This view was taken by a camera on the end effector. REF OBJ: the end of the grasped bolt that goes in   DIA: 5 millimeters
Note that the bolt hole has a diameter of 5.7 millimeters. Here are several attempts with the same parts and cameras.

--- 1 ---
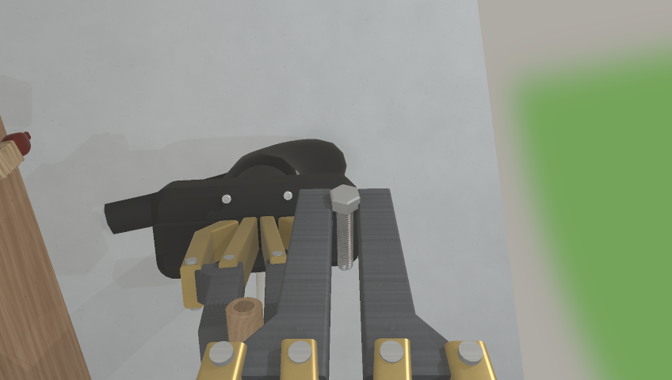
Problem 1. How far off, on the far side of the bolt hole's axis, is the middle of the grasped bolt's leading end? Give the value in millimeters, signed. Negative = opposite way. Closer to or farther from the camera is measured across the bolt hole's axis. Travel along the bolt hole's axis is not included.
15.7
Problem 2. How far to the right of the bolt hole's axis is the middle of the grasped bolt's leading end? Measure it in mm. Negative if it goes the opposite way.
30.6
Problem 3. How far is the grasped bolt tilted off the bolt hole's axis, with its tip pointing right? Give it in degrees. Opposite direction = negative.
3

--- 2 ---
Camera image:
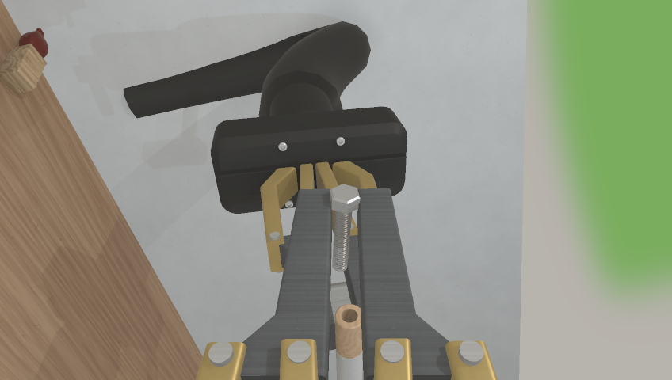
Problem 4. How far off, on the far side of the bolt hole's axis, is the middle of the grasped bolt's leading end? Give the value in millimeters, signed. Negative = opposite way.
3.1
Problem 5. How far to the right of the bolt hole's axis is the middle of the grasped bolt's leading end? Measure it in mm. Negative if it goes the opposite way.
-3.1
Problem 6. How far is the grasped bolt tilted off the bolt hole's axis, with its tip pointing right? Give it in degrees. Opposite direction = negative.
-3

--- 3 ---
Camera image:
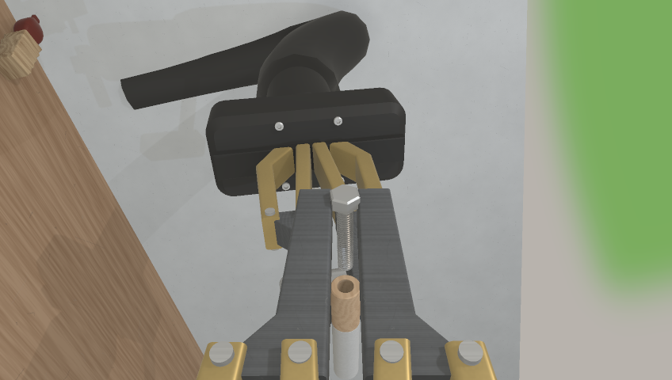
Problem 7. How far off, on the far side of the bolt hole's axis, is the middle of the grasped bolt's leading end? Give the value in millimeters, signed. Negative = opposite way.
0.0
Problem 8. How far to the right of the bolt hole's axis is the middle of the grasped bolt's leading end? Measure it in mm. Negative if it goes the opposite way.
0.0
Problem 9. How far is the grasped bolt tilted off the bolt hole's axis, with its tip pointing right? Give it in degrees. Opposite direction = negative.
0

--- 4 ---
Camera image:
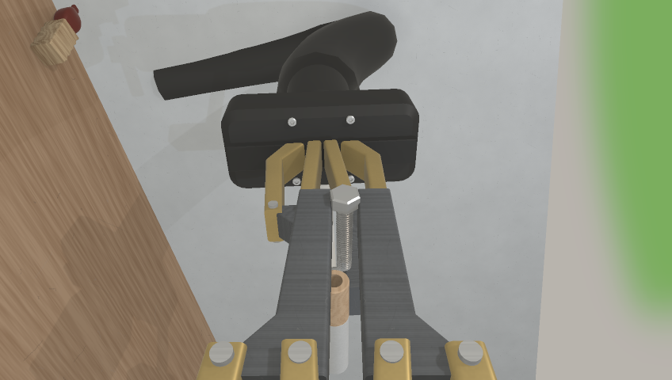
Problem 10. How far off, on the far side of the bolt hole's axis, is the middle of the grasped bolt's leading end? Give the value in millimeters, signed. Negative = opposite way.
-2.7
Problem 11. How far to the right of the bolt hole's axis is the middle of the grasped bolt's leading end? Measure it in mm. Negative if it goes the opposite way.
3.2
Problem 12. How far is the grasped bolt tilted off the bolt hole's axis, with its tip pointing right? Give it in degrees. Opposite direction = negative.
-1
